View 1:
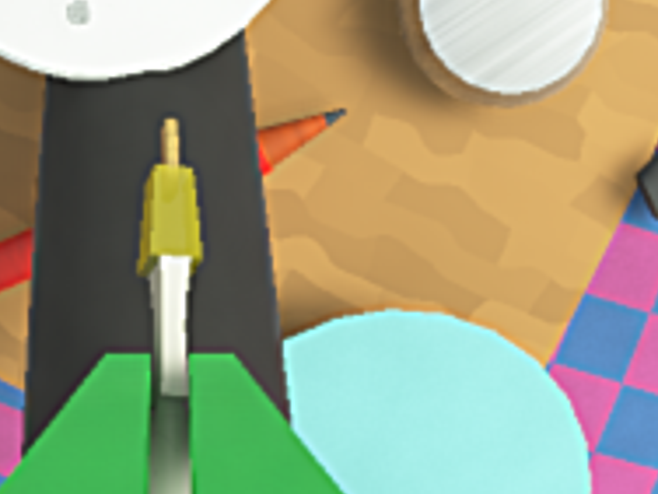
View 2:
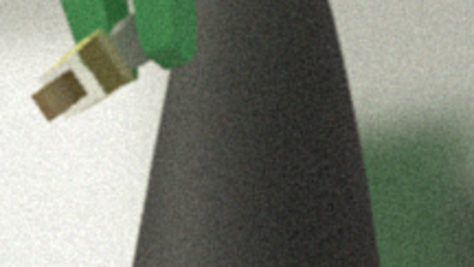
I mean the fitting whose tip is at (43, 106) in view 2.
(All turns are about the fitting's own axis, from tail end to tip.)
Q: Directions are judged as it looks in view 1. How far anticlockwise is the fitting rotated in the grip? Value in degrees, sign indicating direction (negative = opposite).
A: -12
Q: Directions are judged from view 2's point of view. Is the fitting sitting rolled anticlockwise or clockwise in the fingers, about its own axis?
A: anticlockwise
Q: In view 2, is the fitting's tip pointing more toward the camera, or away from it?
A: toward
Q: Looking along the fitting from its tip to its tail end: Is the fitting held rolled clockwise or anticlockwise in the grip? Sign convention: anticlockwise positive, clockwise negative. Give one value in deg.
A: 12
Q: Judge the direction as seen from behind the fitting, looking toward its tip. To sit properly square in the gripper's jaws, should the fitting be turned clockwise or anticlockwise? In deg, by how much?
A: anticlockwise, 12°
